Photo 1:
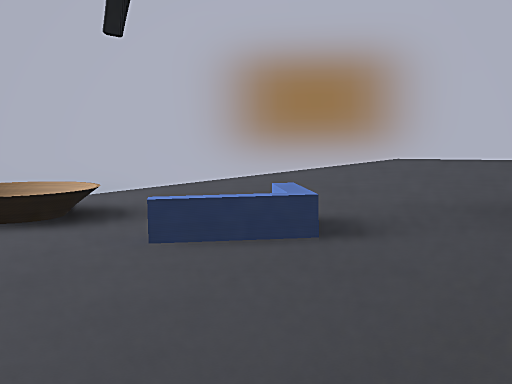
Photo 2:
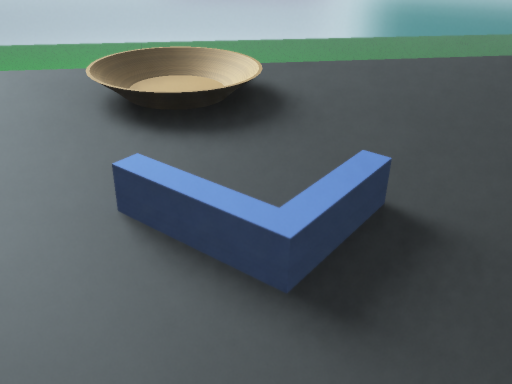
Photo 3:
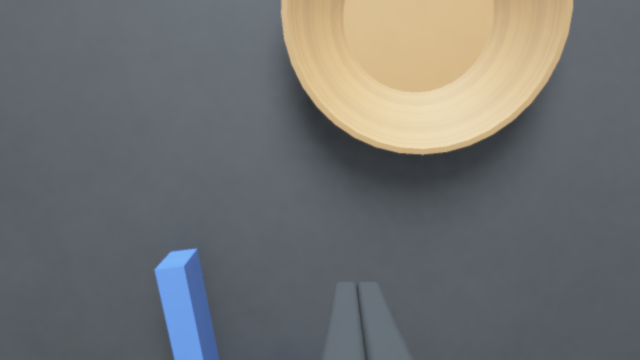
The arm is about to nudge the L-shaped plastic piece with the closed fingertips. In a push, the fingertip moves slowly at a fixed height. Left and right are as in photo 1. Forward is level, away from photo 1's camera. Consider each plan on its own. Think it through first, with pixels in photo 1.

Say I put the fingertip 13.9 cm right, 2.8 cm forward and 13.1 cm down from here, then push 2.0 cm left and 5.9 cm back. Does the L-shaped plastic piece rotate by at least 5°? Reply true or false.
Center of mass: (259, 212)
Path: (299, 202) to (276, 211)
The line of the push goes through the center of mass.
That leaves almost no lever to turn it.
Answer: false

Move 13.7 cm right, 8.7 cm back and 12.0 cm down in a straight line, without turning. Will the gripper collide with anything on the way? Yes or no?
Path of the gripper's tip: (112, 35) to (306, 205)
Height above the table: 14.0 cm to 2.0 cm
After 18.9 cm, a finger hits the L-shaped plastic piece at (299, 193).
Answer: Yes

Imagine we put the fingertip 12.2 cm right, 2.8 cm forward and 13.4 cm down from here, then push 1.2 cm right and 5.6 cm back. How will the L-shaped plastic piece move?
Center of mass: (259, 212)
Path: (278, 206) to (297, 215)
Looking along the push, its line passes 3.5 cm left of the center of mass.
Pushing on the left turns it clockwise.
Answer: It slides, and turns clockwise by about 15° (seen from above).

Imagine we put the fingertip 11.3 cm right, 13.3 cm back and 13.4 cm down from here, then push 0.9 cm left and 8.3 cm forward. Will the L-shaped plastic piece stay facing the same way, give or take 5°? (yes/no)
Center of mass: (259, 212)
Path: (271, 238) to (255, 220)
Looking along the push, its line passes 0.1 cm left of the center of mass.
That leaves almost no lever to turn it.
Answer: yes

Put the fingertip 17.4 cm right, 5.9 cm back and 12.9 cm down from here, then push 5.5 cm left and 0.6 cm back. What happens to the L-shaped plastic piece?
Center of mass: (259, 212)
Path: (357, 212) to (277, 215)
Looking along the push, its line passes 0.1 cm right of the center of mass.
That leaves almost no lever to turn it.
Answer: It slides along with almost no turn.
